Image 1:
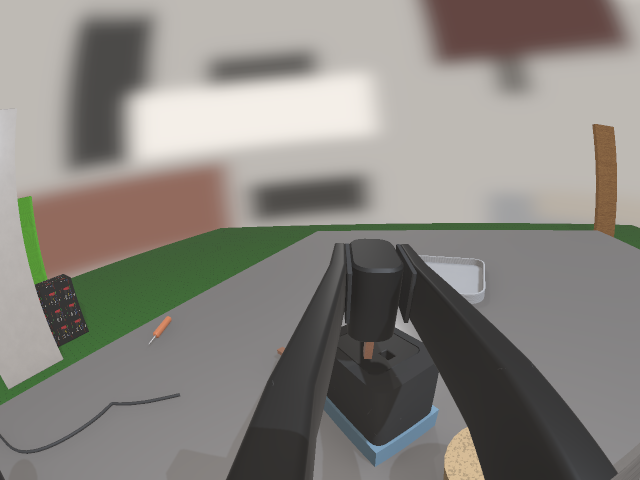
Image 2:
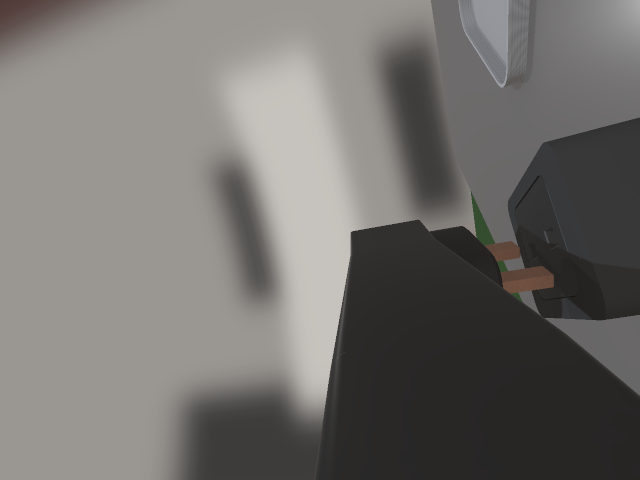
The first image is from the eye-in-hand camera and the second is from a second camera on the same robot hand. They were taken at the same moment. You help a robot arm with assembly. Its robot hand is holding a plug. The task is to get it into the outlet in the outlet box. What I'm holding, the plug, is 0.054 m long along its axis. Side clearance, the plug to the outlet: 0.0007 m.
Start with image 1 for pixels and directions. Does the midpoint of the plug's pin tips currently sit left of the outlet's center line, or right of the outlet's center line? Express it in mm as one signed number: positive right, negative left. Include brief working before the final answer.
Tip at [365, 342], outlet at [374, 345]
Gap along the axis ≈ 3.4 mm
Pushed straight in, it lands at [365, 347]
Its miss has a component of 8.9 px left
Scale that way ≈ 1.78 px/mm
Offset = 8.9 / 1.78 = 5.0 mm
=> -5.0
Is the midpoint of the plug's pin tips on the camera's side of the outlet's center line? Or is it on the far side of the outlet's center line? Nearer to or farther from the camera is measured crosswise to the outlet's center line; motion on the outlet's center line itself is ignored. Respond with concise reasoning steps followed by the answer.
Image 1: tip at [365, 342], outlet at [374, 345]
Image 2: tip at [531, 261], outlet at [540, 244]
Let g be the gap along the axis, d the offset away from image 1's camera, and s the offset to the right in image 1
s ≈ -5.0 mm
In image 1 it looks 2.2 mm out along the axis: 0.81 g + 0.58 d + 0.01 s = 2.2
In image 2 it looks 4.7 mm across the axis (down is positive): -0.51 d - 0.86 s = 4.7
Solving: g = 3.3 mm, d = -0.8 mm
=> camera's side
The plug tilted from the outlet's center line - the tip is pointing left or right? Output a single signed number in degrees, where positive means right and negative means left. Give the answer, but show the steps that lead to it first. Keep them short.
Tip at [365, 342]
50 mm back along its center line: [373, 260]
If it were straight, that would be at [362, 256]
The difference has a component of 10.8 px right
At about 2.09 px/mm, that's 10.8 / 2.09 = 5.2 mm
Its rear end leans asin(5.2 / 50) = 6° that way, so its tip points left
=> -6
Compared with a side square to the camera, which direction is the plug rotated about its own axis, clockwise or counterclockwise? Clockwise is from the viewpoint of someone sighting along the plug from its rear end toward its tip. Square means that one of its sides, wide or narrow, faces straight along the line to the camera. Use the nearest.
counterclockwise
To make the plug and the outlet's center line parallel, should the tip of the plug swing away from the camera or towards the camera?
towards
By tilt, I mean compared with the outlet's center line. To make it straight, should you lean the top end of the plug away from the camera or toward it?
away
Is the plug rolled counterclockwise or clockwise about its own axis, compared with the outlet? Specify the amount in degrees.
clockwise, 32°
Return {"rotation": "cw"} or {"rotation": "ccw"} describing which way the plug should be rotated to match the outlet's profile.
{"rotation": "ccw"}
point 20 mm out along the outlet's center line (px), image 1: [374, 315]
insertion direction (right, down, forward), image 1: [0.09, 0.97, 0.21]
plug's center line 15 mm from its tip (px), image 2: [483, 268]
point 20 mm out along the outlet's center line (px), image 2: [474, 257]
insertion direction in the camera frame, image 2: [0.94, -0.22, -0.26]
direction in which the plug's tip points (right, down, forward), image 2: [0.98, -0.17, -0.12]
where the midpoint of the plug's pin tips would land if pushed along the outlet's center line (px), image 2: [543, 259]
